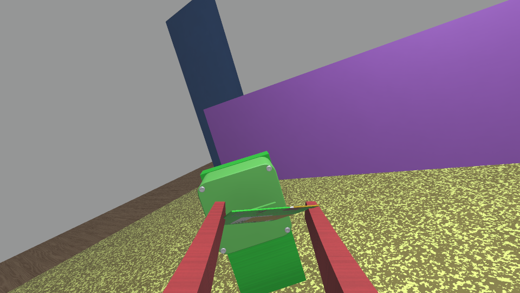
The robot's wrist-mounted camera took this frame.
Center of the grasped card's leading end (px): (244, 222)
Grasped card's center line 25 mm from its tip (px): (251, 219)
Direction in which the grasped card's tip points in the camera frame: [-0.28, 0.37, 0.89]
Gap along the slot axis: 0.0111 m
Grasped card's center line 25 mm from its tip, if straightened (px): (244, 236)
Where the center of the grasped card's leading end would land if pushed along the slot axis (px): (243, 217)

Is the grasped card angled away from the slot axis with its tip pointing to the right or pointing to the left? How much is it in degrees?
14 degrees left

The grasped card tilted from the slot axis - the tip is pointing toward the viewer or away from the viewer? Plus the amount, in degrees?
29 degrees away

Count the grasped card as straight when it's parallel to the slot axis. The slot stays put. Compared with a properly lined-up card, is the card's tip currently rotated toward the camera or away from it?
The tip is rotated 29° away from the camera.

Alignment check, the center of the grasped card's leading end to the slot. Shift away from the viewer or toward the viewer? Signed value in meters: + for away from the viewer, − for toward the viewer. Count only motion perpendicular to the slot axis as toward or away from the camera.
-0.0061

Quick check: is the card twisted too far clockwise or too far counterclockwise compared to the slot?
clockwise
